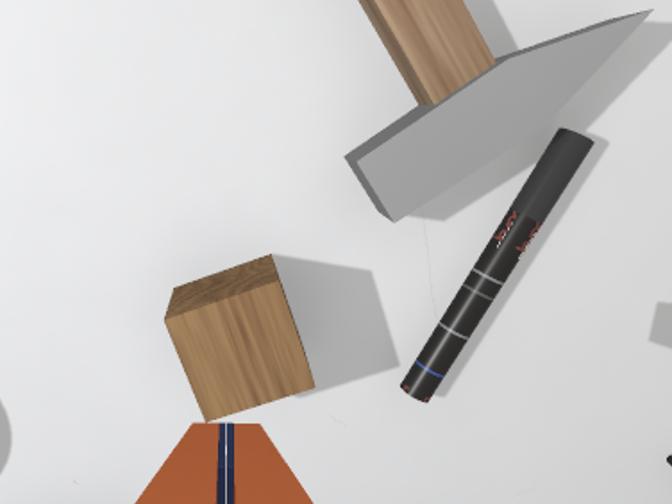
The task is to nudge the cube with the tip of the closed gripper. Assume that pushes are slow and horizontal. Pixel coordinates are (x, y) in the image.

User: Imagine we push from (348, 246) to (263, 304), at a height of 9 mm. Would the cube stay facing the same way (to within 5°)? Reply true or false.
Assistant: true

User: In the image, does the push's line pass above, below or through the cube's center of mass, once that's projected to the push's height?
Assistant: Through it

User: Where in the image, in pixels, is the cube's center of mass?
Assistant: (239, 334)

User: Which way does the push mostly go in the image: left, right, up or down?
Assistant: left
